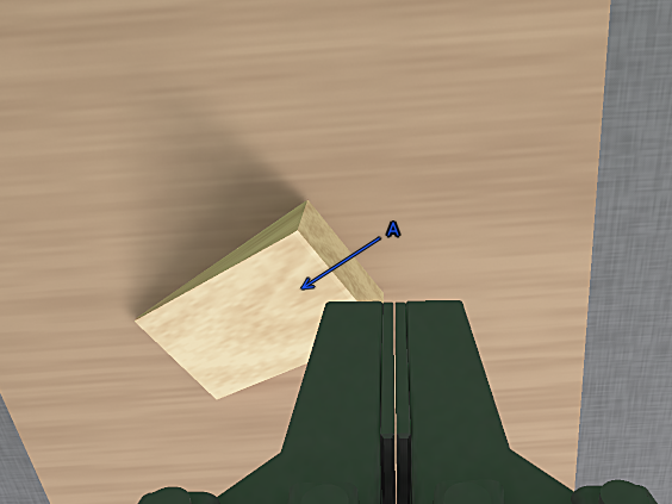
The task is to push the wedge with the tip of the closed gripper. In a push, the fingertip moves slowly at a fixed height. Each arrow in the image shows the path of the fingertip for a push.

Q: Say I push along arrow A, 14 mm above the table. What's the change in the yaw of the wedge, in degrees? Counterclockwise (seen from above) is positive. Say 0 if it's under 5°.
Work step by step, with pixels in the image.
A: The push goes from (379, 238) to (302, 287).
In the image, it goes mostly left.
The center of mass is at (278, 302). Projected to the push's height, it's at (277, 306).
The push's line passes through the center of mass.
Pushing left, through the center of mass, slides it with almost no turn.
Answer: 0
